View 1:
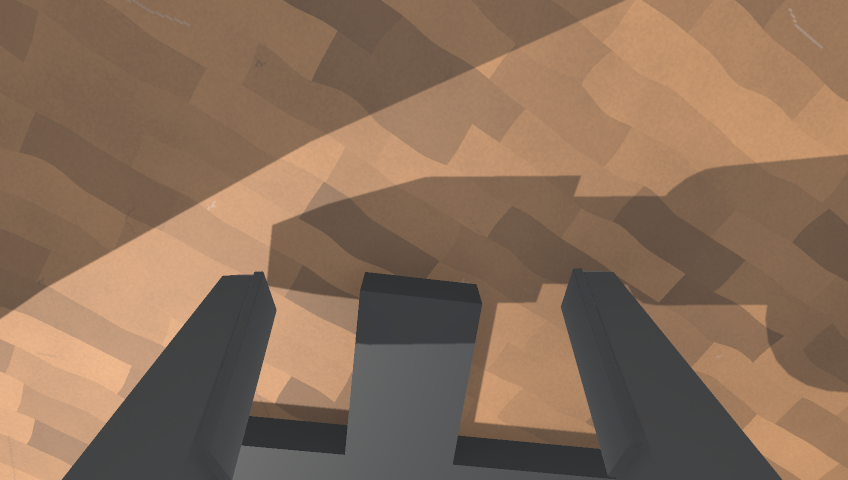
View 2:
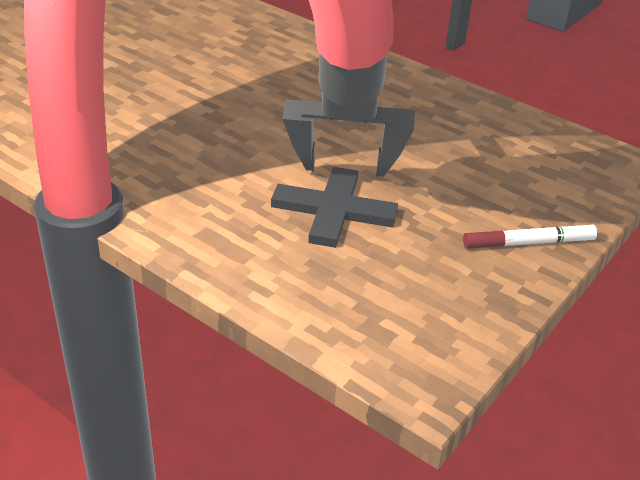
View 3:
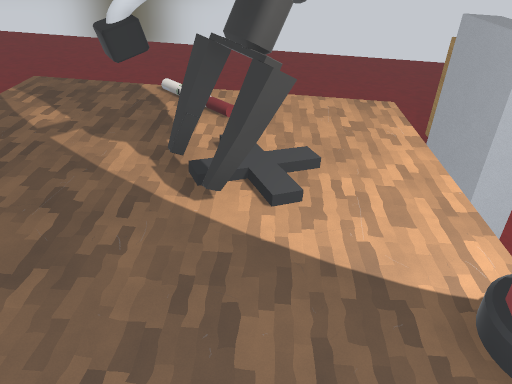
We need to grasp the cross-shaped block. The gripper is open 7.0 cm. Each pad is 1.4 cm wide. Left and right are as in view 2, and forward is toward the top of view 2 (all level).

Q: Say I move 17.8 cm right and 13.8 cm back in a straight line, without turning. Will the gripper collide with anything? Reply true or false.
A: true
